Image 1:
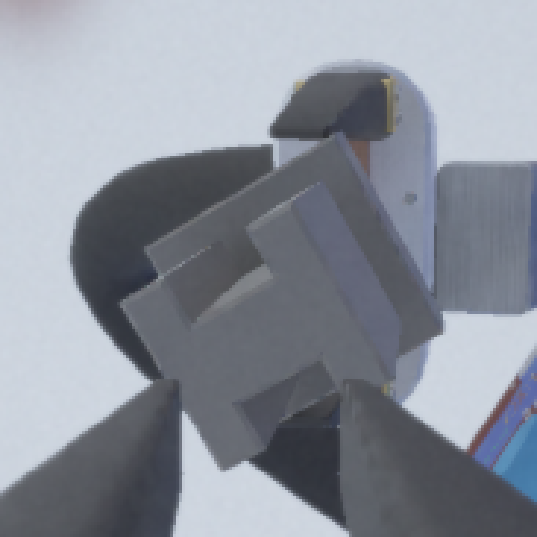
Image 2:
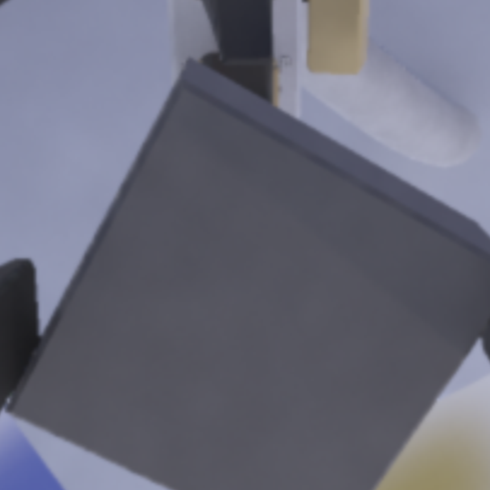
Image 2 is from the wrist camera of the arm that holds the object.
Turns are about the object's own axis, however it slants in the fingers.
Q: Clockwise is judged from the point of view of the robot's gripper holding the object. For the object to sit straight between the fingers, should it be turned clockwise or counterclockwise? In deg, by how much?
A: Counterclockwise, 30 deg

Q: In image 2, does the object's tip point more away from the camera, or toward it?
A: Away

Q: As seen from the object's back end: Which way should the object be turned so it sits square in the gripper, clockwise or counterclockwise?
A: Counterclockwise

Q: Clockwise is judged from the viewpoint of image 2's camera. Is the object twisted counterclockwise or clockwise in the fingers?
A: Clockwise

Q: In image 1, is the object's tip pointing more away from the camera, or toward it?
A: Toward
